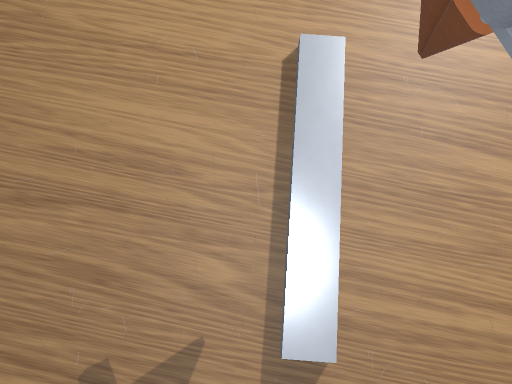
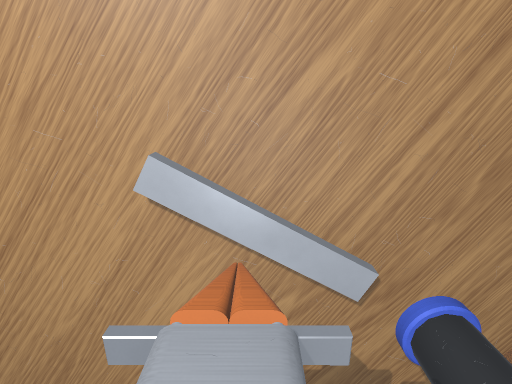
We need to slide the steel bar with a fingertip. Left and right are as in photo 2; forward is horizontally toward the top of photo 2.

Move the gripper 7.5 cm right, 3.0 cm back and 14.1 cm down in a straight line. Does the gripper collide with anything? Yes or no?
No
